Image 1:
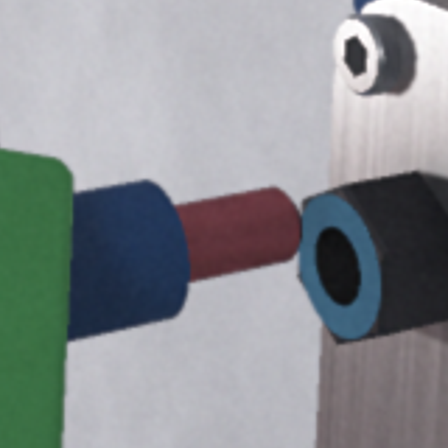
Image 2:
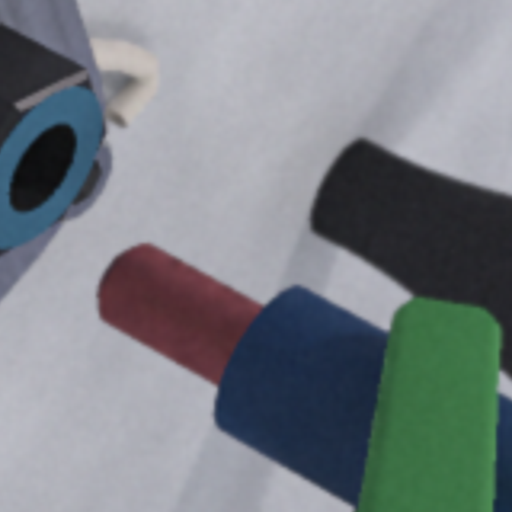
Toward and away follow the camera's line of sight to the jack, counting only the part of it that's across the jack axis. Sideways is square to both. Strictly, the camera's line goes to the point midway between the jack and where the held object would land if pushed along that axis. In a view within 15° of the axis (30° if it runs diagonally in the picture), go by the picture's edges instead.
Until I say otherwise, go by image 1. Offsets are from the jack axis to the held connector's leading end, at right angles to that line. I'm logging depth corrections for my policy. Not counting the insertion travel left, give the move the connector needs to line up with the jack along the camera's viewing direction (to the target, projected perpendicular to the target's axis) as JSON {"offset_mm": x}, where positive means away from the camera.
{"offset_mm": 4.0}
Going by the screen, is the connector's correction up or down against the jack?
The correction is down on the screen.
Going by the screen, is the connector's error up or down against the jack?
The error is up on the screen.
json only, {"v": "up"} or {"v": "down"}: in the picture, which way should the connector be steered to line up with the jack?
{"v": "down"}
